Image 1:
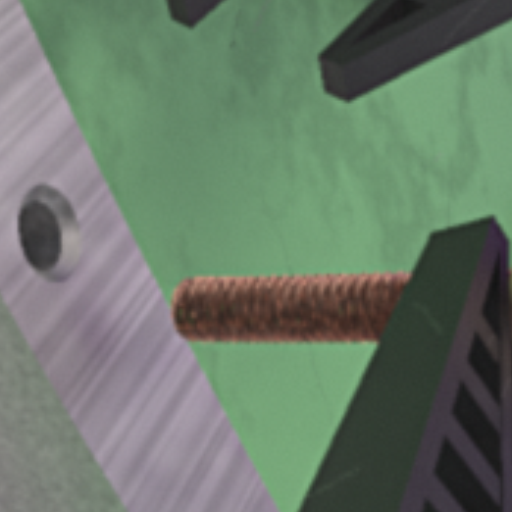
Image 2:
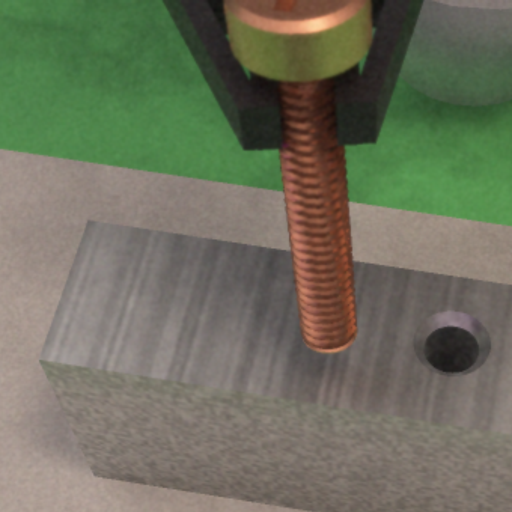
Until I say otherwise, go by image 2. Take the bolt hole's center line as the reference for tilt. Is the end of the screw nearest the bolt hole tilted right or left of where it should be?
right

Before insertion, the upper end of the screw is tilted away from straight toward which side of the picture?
Left

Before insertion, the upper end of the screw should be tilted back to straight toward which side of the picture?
Right

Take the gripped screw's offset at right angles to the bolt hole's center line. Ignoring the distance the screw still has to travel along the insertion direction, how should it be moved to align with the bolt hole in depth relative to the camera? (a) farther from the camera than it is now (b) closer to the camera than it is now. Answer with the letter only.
a

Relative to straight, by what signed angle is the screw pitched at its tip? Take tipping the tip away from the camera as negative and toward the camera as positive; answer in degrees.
+8.6°

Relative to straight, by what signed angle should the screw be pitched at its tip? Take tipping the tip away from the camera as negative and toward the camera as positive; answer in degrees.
-8.6°

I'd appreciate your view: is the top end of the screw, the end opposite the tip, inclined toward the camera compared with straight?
No

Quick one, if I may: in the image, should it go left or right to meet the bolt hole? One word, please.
right

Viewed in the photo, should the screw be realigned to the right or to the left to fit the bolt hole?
Right
